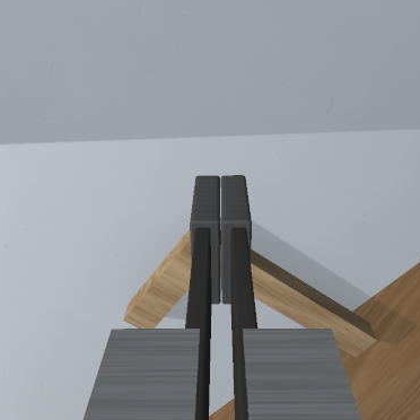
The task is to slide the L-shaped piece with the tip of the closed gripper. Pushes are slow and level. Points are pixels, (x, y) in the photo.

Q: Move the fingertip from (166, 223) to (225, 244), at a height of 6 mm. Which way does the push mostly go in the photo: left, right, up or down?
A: right

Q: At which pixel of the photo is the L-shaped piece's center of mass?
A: (245, 289)

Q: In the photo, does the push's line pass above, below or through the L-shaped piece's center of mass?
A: Above it

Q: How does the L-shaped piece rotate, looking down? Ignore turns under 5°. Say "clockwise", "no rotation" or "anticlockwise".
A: clockwise
